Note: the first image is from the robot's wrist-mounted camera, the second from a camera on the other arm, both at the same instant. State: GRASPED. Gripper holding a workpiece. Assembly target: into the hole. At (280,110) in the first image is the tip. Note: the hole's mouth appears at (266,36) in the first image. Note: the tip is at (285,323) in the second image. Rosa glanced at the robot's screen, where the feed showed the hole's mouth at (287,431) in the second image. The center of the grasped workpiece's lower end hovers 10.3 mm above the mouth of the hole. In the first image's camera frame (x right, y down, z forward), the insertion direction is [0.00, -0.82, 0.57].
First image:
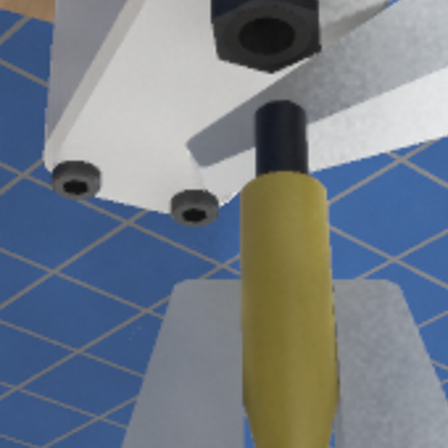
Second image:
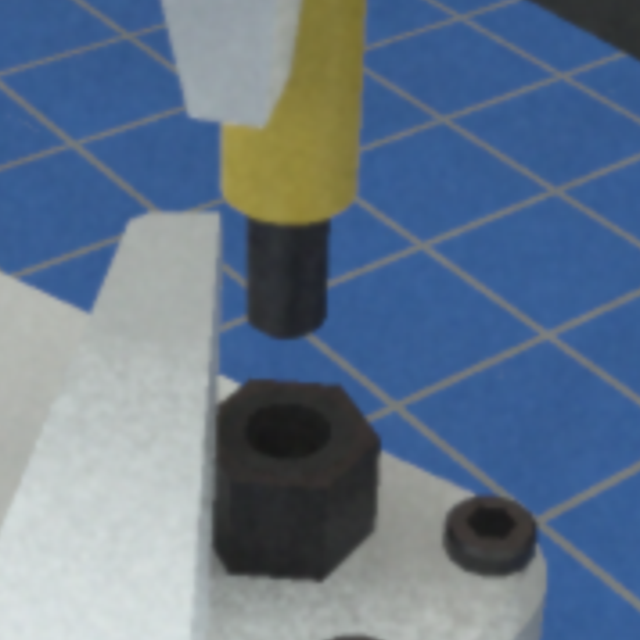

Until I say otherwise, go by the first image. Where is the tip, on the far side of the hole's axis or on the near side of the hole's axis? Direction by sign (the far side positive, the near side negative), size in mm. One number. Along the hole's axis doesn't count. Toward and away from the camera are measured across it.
0.1
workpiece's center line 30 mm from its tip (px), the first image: (289,364)
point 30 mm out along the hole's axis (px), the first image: (273,270)
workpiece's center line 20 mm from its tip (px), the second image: (292,65)
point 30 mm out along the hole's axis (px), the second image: (297,61)
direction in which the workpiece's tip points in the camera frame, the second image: [-0.05, 0.88, 0.48]
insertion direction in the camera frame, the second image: [-0.05, 0.88, 0.48]
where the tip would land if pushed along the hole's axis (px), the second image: (282,441)
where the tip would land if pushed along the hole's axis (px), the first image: (277,36)
